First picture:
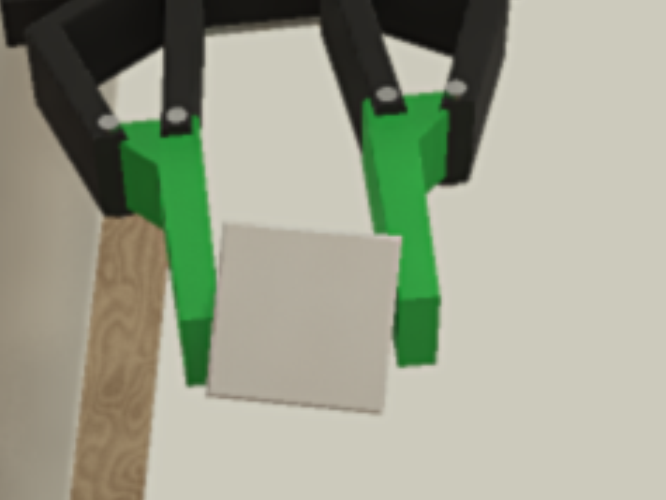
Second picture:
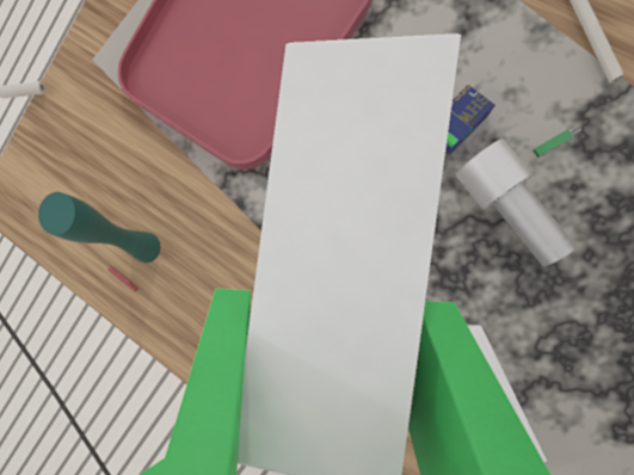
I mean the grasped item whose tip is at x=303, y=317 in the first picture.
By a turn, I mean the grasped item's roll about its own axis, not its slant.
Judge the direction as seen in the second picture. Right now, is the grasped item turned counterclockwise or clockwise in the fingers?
Counterclockwise
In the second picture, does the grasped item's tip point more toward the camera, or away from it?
Away
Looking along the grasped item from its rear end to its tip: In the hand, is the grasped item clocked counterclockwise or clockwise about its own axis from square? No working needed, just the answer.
Counterclockwise
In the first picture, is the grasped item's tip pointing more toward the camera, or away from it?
Toward
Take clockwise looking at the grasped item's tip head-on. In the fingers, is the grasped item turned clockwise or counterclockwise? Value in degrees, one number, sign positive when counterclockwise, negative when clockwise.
-11
